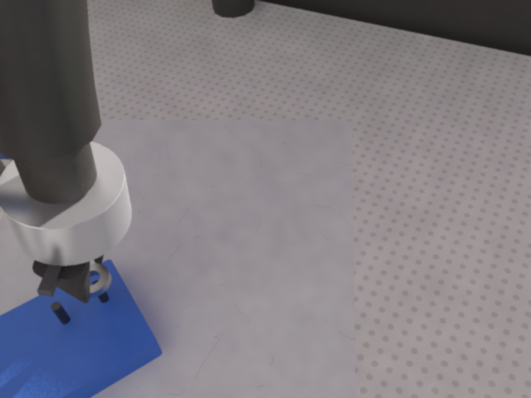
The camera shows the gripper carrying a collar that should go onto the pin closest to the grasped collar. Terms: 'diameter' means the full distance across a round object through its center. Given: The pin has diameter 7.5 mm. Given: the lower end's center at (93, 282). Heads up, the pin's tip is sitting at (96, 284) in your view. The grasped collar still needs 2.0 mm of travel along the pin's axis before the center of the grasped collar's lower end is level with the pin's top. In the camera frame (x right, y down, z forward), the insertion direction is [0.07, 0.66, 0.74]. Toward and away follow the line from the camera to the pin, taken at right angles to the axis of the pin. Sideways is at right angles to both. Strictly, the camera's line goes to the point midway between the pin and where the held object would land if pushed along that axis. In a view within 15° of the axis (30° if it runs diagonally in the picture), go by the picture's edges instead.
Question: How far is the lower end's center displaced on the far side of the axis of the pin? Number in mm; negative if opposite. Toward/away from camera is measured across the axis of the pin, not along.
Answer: 0.8
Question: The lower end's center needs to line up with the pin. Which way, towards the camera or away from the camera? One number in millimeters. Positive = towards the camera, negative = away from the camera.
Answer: 0.8
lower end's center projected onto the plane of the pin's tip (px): (94, 284)
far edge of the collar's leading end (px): (87, 271)
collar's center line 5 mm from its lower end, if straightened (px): (91, 279)
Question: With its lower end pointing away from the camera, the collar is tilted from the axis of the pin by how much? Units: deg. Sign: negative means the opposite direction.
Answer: 0
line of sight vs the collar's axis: 39°
